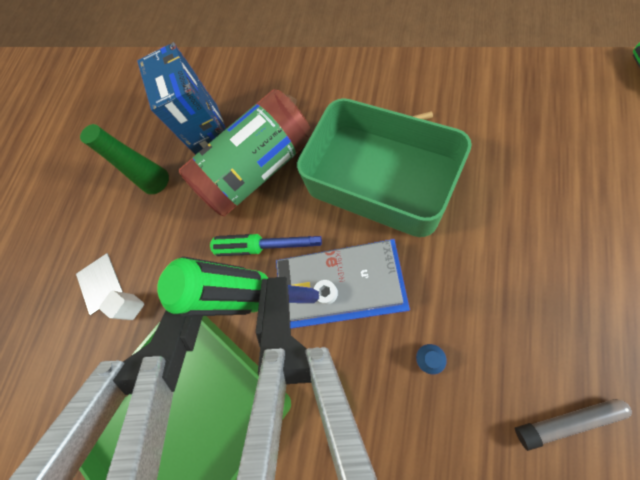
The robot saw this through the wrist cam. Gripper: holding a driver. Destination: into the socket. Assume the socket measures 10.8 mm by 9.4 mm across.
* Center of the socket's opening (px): (324, 291)
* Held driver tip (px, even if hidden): (313, 295)
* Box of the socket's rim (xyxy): [318, 284, 330, 297]
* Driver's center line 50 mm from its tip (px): (269, 292)
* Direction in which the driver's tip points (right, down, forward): [0.43, 0.19, 0.88]
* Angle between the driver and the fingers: 57.1°
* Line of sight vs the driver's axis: 26.8°

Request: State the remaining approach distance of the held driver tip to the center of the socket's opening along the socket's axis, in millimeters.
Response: Unclear from nearly end-on: about 33 to 61 mm. A side view would settle it.
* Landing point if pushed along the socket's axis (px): (327, 305)

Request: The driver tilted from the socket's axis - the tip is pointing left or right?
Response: Right

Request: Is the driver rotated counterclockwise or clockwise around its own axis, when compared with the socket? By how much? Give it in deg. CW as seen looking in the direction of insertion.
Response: Clockwise, 3.8°

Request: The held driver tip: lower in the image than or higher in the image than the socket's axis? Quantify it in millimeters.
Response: Lower, 12 mm

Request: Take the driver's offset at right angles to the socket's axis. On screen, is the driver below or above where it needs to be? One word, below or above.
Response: below

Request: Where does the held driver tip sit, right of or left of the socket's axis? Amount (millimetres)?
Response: Right, 2 mm

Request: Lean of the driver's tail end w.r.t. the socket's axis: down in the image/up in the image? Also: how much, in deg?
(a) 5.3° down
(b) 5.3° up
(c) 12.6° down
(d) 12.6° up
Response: a

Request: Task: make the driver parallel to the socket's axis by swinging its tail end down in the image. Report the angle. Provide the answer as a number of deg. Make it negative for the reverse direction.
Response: -5.3
